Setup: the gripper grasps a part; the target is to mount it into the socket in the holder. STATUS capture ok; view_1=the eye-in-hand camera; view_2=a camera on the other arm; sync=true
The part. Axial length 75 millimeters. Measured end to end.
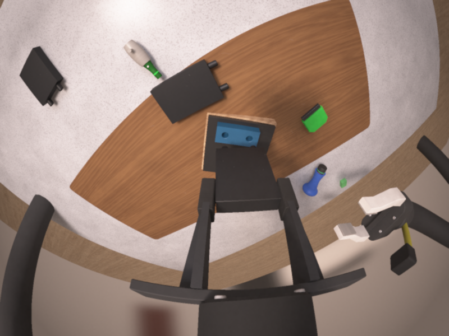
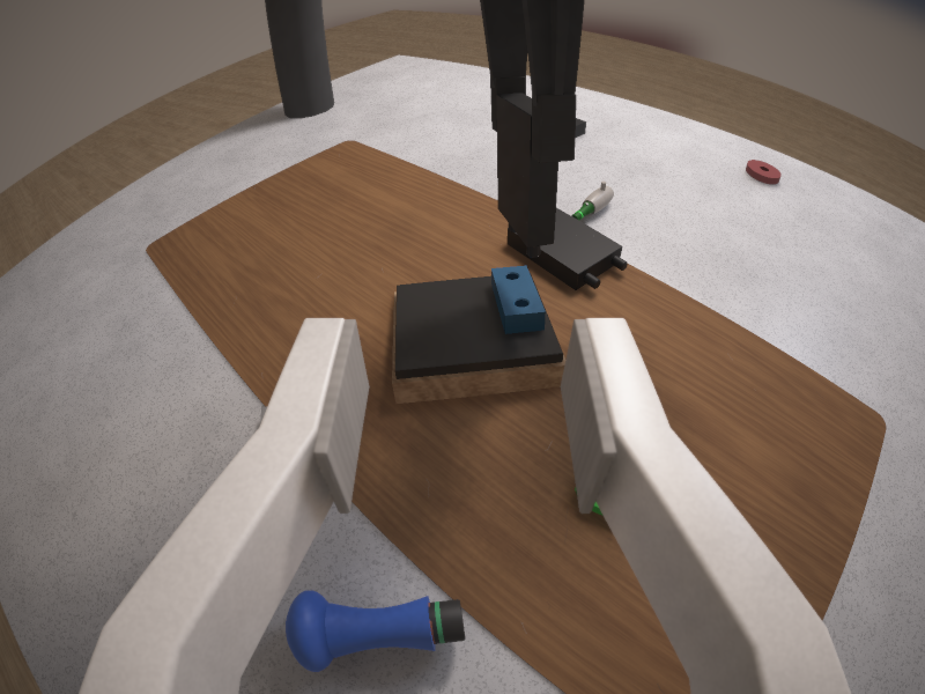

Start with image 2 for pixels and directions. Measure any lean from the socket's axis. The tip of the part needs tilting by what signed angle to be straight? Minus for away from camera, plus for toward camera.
+3°
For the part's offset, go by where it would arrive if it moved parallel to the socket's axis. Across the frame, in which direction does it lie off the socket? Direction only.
right
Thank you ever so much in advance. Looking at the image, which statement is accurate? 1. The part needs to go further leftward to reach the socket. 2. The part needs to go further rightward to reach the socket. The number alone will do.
1
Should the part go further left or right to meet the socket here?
left
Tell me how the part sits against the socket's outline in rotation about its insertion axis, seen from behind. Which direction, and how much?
Counterclockwise, 9 degrees
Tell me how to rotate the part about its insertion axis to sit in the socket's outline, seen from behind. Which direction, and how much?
Clockwise, 9 degrees
